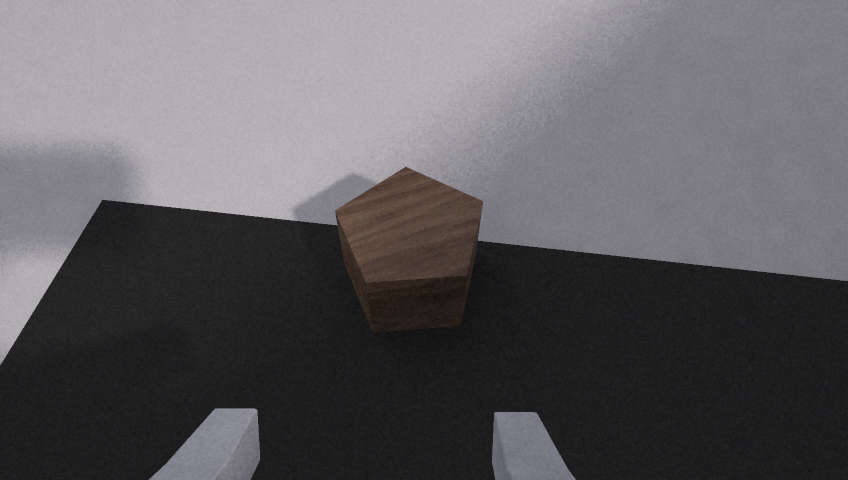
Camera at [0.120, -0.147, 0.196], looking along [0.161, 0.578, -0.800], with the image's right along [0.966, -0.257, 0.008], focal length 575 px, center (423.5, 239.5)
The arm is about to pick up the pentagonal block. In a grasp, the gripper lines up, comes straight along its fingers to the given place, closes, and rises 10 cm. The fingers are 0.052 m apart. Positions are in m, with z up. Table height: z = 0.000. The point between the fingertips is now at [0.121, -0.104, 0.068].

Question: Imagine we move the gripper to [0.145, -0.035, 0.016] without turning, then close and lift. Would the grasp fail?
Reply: No

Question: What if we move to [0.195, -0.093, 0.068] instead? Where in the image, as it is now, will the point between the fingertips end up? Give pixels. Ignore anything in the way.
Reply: [651, 318]
